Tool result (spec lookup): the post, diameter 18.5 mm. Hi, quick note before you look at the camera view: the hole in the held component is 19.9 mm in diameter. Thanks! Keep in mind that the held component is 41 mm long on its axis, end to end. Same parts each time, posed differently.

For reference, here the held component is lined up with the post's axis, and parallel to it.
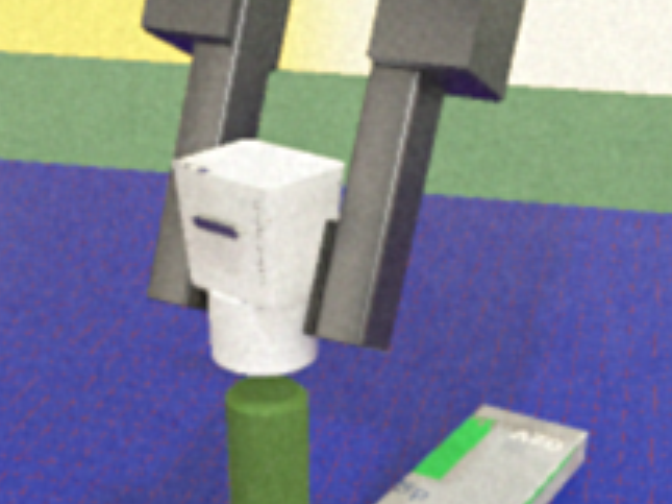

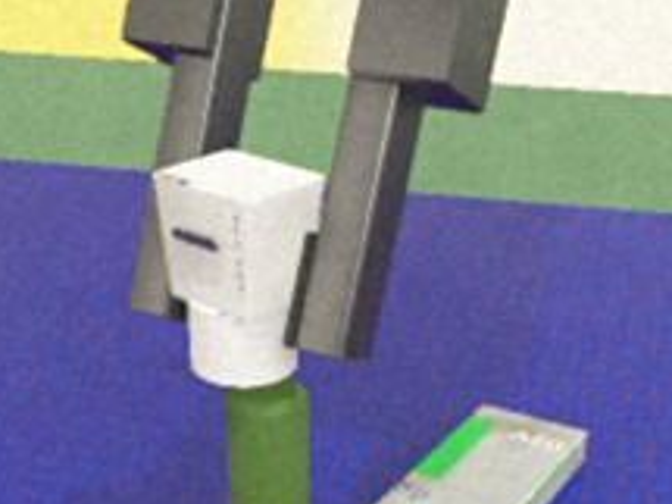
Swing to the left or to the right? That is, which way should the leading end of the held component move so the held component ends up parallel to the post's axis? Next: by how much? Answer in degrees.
right, 1 deg
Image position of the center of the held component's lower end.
(244, 363)
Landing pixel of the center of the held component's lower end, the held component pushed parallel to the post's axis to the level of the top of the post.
(245, 390)
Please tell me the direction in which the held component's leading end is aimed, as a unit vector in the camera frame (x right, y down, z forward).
[-0.03, 0.85, 0.52]

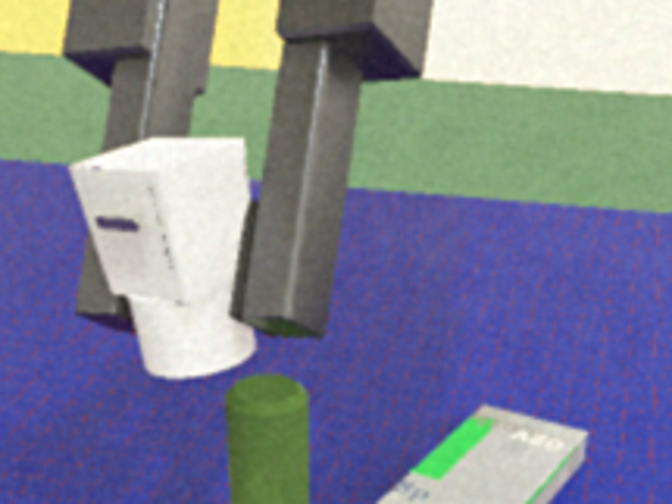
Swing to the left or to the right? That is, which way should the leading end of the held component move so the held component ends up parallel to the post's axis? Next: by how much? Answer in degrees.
left, 8 deg
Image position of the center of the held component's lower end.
(201, 356)
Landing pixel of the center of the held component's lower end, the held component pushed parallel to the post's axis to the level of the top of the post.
(204, 415)
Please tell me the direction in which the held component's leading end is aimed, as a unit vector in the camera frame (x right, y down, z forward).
[0.14, 0.88, 0.45]

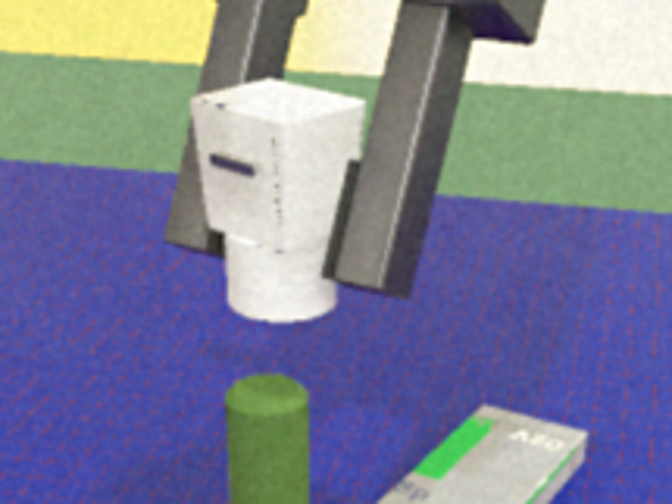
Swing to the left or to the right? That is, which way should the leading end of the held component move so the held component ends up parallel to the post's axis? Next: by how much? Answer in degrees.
0 deg
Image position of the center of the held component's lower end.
(282, 300)
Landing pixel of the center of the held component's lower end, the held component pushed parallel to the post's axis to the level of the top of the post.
(285, 389)
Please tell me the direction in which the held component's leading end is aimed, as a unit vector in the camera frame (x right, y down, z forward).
[-0.02, 0.85, 0.52]

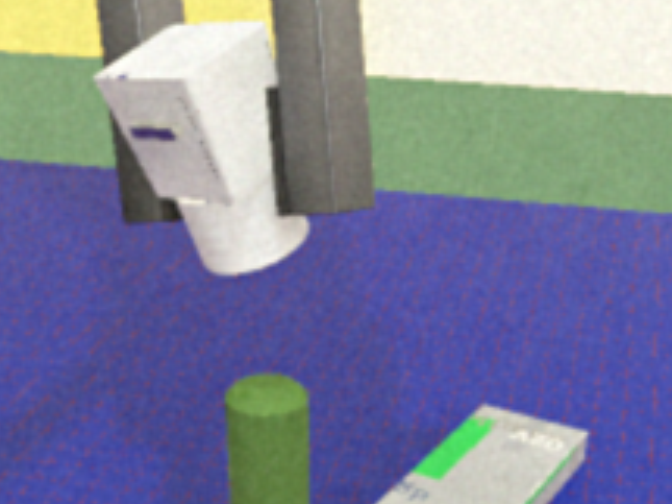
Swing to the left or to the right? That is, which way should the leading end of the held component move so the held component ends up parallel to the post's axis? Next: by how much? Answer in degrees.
left, 18 deg
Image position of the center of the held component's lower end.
(256, 244)
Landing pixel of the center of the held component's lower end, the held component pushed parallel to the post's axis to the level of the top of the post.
(261, 391)
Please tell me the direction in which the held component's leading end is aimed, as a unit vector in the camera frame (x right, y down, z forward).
[0.29, 0.75, 0.60]

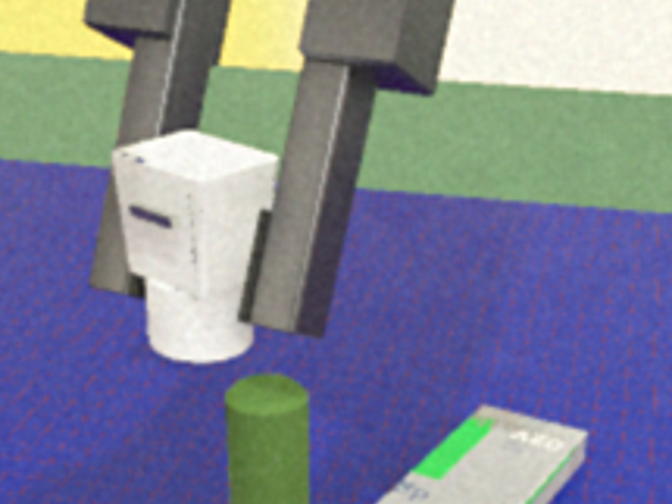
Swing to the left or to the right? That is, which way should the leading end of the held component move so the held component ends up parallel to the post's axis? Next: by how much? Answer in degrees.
right, 1 deg
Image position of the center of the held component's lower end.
(201, 339)
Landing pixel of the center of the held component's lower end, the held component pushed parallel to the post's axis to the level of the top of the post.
(203, 372)
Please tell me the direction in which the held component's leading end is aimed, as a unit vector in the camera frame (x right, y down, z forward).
[-0.05, 0.85, 0.53]

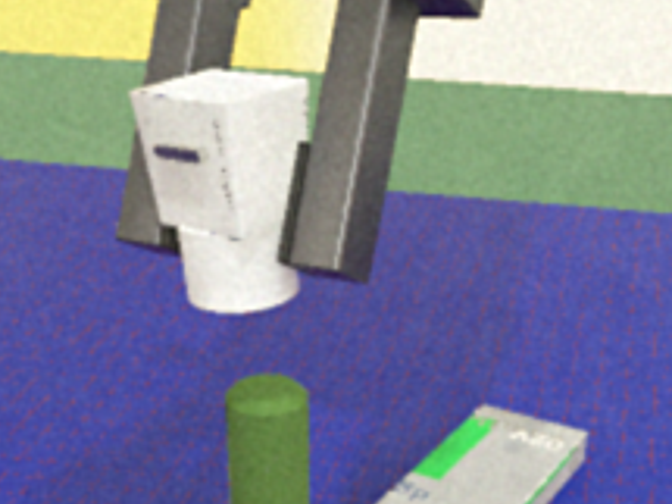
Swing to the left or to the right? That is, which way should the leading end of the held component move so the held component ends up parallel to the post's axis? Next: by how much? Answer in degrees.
left, 4 deg
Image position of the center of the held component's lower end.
(244, 292)
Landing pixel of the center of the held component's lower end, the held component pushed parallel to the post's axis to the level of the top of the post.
(248, 398)
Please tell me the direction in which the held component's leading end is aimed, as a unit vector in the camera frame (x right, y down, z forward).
[0.06, 0.87, 0.49]

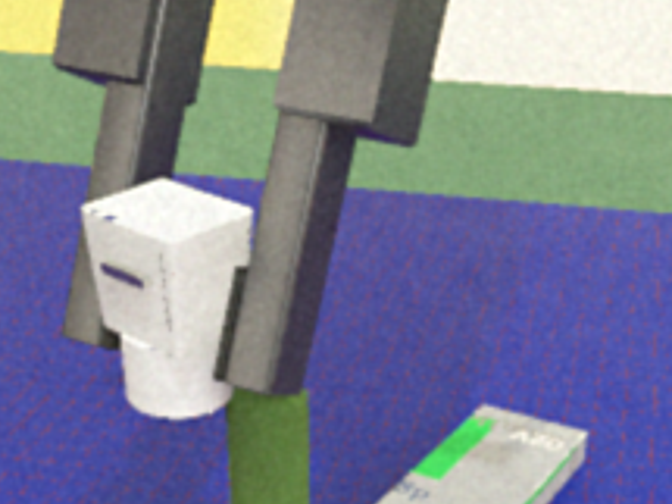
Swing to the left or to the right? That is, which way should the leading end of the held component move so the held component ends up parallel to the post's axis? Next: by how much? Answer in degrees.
0 deg
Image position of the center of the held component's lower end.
(180, 391)
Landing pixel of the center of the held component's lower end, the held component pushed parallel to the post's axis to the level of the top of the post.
(180, 394)
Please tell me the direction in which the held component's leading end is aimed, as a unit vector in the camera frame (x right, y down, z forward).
[-0.03, 0.83, 0.56]
